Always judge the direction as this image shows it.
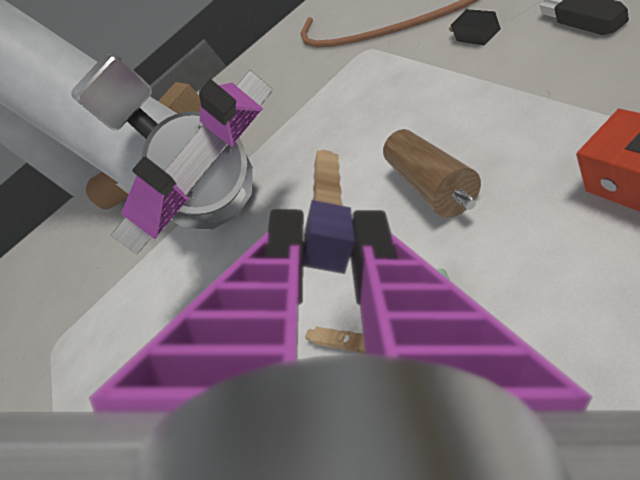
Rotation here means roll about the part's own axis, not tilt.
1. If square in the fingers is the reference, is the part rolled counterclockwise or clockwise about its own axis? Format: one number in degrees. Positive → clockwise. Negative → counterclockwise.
11
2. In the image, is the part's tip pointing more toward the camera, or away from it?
Away
